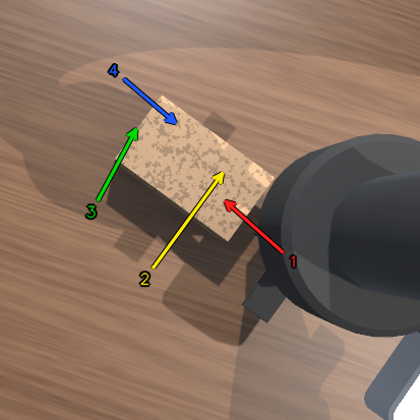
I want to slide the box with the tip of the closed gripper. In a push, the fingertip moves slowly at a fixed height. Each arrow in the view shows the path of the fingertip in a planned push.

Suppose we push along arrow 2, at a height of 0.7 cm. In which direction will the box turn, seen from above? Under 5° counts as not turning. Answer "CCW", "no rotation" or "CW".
CCW
